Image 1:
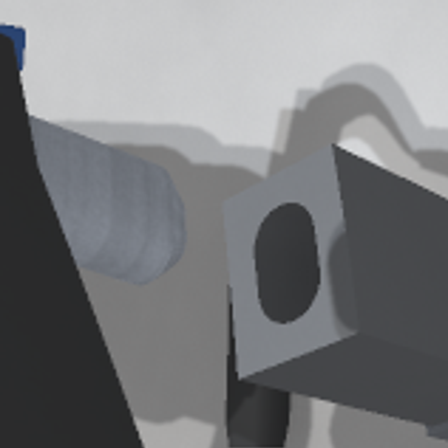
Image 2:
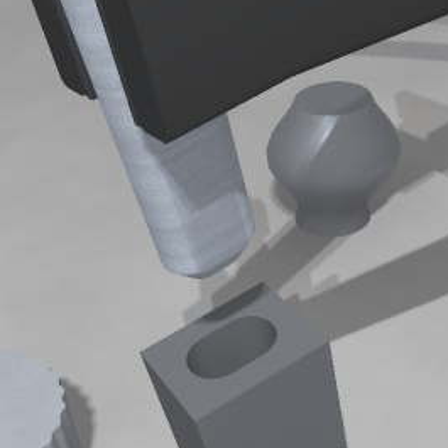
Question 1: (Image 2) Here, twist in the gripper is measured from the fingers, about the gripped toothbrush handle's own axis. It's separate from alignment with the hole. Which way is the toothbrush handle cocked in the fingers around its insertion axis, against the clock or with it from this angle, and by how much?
With the clock, 6°
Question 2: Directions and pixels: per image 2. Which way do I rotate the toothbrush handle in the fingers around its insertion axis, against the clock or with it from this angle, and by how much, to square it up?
Against the clock, 6°
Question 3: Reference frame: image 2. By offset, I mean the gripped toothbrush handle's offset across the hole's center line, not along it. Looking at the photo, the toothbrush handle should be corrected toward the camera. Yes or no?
No
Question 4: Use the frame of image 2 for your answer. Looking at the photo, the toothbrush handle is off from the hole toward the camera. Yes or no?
Yes
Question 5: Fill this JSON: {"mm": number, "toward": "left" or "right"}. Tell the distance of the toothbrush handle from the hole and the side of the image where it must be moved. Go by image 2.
{"mm": 1.2, "toward": "left"}
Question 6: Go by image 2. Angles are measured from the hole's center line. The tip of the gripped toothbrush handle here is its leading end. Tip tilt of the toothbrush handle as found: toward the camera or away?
As found, the tip is tilted 3° away from the camera.
